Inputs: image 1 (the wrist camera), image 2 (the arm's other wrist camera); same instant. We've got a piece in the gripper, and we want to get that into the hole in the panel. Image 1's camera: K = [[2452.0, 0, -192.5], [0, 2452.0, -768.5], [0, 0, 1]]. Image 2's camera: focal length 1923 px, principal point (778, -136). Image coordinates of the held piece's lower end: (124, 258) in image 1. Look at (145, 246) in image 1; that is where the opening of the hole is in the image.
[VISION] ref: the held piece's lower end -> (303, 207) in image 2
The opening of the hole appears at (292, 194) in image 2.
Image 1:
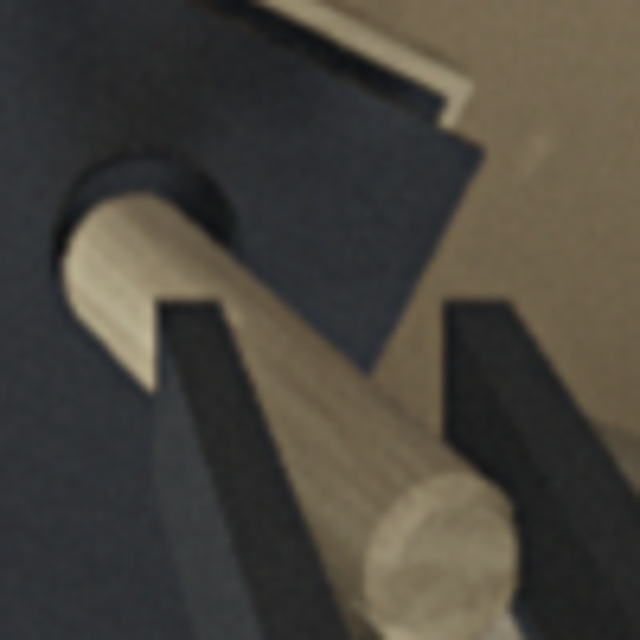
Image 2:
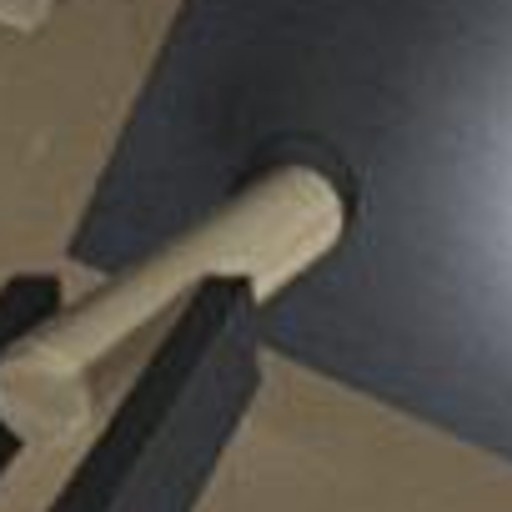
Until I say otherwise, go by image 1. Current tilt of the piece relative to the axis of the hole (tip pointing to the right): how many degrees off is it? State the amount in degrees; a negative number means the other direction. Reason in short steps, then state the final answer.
Tip at (124, 258)
30 mm back along its center line: (331, 457)
If it were straight, that would be at (189, 475)
The difference has a component of 142.3 px to the right
At about 16.58 px/mm, that's 142.3 / 16.58 = 8.6 mm
Its back end leans asin(8.6 / 30) = 17° that way, so its tip points to the left
Answer: -17

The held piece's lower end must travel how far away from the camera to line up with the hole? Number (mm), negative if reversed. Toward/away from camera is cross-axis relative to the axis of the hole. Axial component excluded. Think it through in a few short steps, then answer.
Image 1: tip at (124, 258), hole at (145, 246)
Image 2: tip at (303, 207), hole at (292, 194)
Let g be the gap along the axis, d the offset away from image 1's camera, and s the offset to the right in image 1
s ≈ -1.7 mm
In image 1 it looks 0.3 mm out along the axis: 0.41 g + 0.91 d + 0.01 s = 0.3
In image 2 it looks 0.5 mm out along the axis: 0.43 g - 0.56 d + 0.71 s = 0.5
Solving: g = 2.8 mm, d = -0.9 mm
Answer: 0.9

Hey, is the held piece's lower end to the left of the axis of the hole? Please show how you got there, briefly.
Tip at (124, 258), hole at (145, 246)
Gap along the axis ≈ 2.8 mm
Pushed straight in, it lands at (119, 242)
Its miss has a component of 23.4 px to the left
Scale that way ≈ 13.62 px/mm
Offset = 23.4 / 13.62 = 1.7 mm
Answer: Yes

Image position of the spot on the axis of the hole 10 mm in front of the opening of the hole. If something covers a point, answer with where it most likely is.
(165, 308)

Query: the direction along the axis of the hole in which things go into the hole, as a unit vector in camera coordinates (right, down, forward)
[0.00, -0.02, 1.00]

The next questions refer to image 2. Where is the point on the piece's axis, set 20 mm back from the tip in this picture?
(194, 285)

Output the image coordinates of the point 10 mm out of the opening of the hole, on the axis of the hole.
(267, 230)

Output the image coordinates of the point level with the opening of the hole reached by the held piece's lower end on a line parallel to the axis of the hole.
(310, 197)
